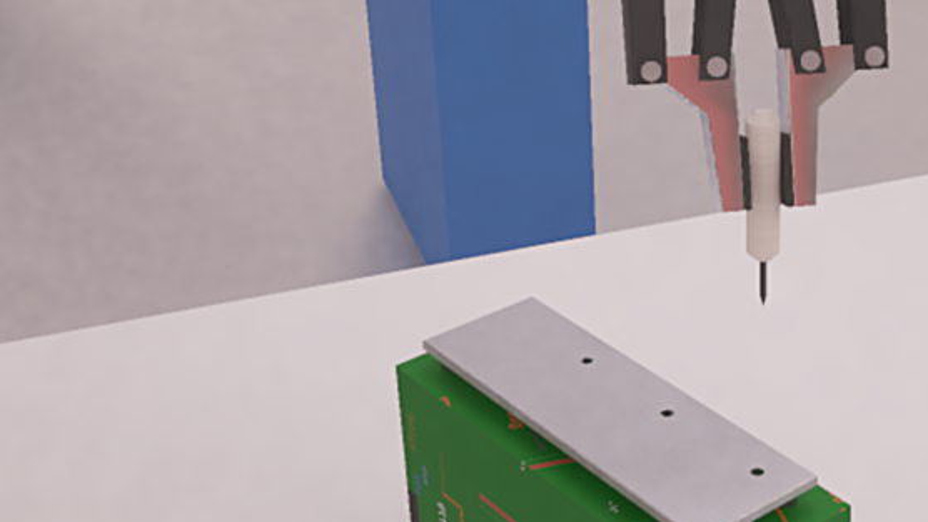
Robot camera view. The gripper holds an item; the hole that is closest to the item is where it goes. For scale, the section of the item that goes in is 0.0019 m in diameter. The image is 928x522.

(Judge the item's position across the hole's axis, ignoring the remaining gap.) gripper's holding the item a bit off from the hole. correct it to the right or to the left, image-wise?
to the left
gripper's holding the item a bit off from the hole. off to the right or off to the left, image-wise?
to the right
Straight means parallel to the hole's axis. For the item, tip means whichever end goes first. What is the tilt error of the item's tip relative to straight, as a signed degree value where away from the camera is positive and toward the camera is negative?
-2°
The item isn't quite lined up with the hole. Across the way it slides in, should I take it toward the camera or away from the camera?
away
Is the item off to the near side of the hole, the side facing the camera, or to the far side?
near
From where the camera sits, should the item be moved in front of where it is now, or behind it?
behind
